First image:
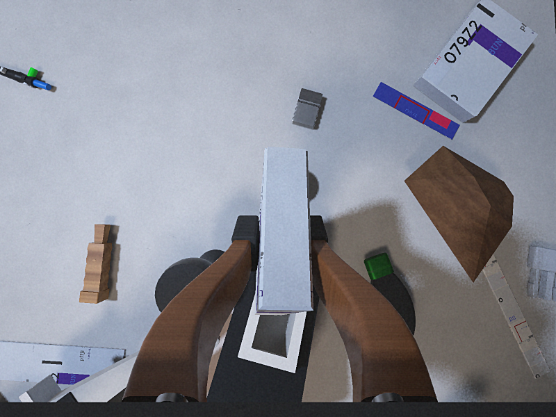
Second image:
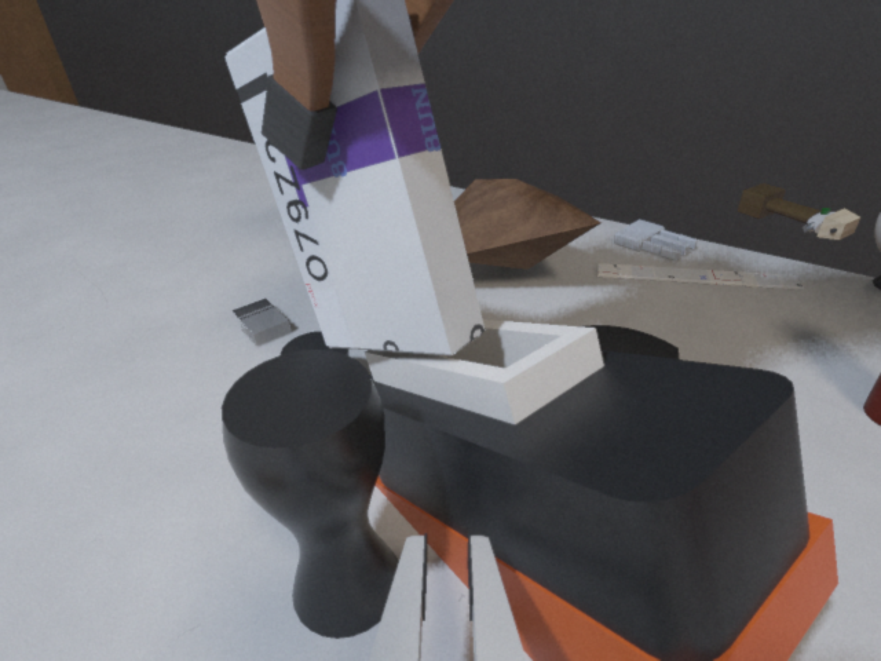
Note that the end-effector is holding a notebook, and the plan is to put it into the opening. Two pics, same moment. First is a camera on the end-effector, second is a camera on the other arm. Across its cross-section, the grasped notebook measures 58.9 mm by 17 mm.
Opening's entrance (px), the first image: x=281, y=299
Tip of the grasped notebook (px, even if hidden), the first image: x=269, y=267
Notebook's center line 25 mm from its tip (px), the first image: x=271, y=260
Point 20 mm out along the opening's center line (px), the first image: x=285, y=294
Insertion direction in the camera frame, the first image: [-0.11, 0.44, 0.89]
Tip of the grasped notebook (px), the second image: x=400, y=341
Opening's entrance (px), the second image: x=464, y=341
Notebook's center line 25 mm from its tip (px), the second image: x=378, y=269
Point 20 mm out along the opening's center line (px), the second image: x=447, y=282
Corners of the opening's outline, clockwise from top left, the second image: x=387, y=346, x=436, y=323, x=562, y=335, x=505, y=368
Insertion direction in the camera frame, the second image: [0.28, 0.92, 0.28]
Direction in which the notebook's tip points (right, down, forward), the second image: [0.25, 0.91, 0.32]
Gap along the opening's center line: 4.2 mm
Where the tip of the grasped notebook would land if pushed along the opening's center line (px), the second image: x=404, y=353
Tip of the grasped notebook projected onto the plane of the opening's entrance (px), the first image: x=268, y=269
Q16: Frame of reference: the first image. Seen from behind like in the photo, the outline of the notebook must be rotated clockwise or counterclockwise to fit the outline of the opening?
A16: clockwise
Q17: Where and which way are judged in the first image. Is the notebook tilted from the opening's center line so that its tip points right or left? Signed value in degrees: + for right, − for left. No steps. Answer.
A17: 1
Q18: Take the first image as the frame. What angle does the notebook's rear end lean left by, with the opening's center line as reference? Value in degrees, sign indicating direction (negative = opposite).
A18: 1
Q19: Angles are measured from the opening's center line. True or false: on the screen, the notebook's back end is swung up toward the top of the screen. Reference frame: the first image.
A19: False
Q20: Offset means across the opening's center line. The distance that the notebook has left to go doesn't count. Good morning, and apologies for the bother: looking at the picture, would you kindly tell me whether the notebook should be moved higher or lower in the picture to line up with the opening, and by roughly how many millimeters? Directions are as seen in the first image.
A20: Lower, by 19.4 mm
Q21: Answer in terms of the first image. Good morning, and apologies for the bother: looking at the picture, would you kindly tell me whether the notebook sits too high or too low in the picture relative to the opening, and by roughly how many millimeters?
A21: Too high, by 19.4 mm
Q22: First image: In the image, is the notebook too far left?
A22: Yes
